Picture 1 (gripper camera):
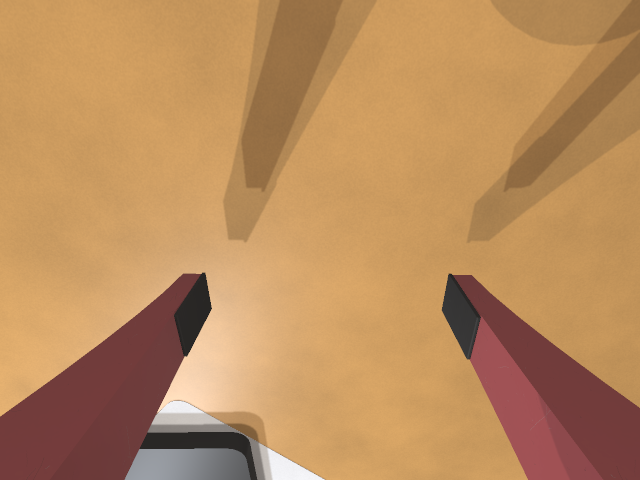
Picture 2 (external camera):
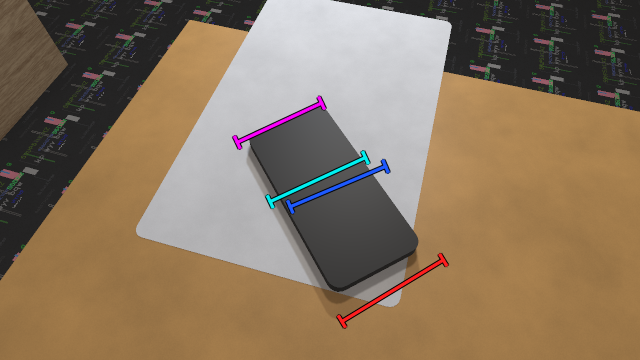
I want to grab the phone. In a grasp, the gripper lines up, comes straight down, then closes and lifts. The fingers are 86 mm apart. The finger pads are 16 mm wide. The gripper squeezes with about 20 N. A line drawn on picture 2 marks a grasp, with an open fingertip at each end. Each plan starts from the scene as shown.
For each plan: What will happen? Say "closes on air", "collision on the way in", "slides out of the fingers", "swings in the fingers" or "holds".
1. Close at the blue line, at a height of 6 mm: collision on the way in
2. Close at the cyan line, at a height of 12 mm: closes on air
